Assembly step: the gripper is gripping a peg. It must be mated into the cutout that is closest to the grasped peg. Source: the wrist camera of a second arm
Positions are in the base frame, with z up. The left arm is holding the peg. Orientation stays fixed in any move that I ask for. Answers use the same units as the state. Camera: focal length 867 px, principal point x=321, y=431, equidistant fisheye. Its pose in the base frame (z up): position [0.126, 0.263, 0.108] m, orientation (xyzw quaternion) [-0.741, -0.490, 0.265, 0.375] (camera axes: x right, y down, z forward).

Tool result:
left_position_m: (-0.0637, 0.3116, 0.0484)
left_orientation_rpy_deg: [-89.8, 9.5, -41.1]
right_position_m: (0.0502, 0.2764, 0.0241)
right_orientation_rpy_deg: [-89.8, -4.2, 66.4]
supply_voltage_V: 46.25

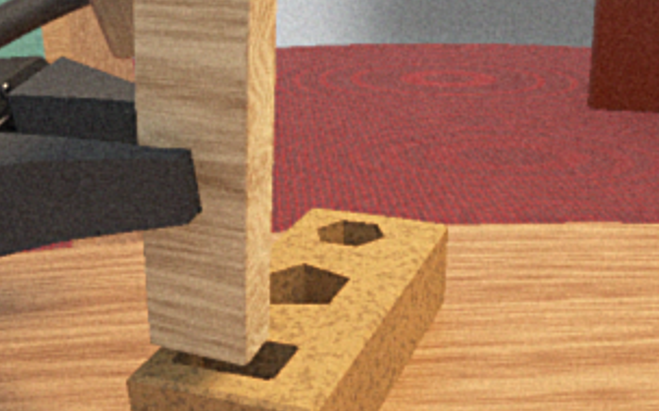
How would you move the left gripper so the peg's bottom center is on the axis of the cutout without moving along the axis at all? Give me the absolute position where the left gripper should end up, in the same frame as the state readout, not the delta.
(-0.0589, 0.3169, 0.0484)
